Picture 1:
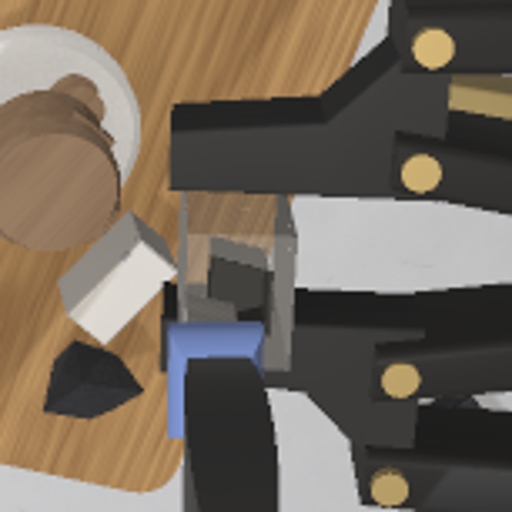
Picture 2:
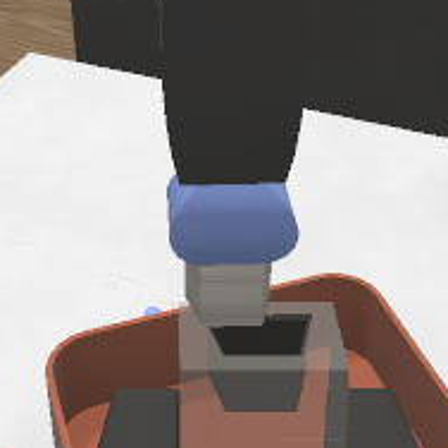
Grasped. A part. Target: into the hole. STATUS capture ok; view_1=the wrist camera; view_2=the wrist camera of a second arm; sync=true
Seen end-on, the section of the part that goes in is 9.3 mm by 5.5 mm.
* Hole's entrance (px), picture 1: (239, 303)
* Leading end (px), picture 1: (209, 328)
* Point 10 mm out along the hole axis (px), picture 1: (245, 345)
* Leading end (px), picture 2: (229, 311)
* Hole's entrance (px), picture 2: (260, 334)
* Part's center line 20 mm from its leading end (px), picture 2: (230, 135)
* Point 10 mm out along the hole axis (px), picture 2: (262, 246)
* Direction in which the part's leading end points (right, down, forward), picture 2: [0.01, 0.95, 0.30]
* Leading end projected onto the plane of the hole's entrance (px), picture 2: (229, 316)
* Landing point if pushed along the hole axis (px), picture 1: (208, 326)
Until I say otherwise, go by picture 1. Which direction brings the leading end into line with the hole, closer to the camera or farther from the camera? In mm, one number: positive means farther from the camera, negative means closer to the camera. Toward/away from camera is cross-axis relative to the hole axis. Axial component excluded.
-2
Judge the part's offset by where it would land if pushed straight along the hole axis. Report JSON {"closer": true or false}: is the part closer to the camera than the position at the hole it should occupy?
{"closer": false}
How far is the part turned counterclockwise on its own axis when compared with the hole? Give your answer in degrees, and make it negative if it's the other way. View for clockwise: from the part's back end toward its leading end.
2
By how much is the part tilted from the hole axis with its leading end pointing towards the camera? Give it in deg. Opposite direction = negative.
1
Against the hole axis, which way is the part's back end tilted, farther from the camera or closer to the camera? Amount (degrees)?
1 degree farther
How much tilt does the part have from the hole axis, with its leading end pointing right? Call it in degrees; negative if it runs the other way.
-1
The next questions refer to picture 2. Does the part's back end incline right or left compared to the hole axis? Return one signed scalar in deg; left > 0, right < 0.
0
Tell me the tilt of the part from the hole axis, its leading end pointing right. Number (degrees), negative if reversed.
0
